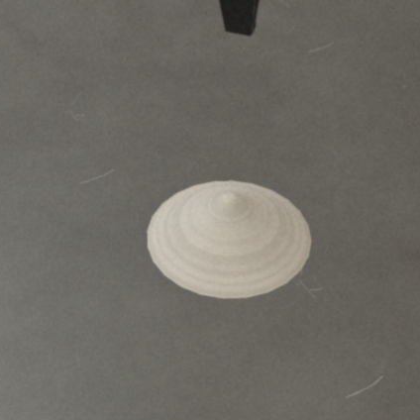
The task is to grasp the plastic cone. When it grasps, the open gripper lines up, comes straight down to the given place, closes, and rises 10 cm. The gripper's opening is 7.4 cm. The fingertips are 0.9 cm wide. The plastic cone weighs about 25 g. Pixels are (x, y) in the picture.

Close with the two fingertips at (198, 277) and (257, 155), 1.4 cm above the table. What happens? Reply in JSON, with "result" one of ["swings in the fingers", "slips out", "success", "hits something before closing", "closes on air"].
{"result": "slips out"}
